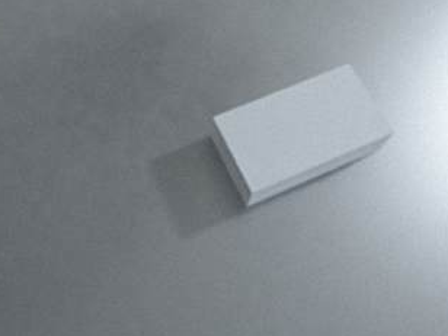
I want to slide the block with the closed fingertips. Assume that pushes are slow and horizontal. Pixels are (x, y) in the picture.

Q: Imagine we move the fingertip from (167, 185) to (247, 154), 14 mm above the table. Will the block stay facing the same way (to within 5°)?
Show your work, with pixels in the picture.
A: In the picture, it goes mostly right.
The center of mass is at (298, 133).
The push's line passes through the center of mass.
Pushing right, through the center of mass, slides it with almost no turn.
Answer: Yes
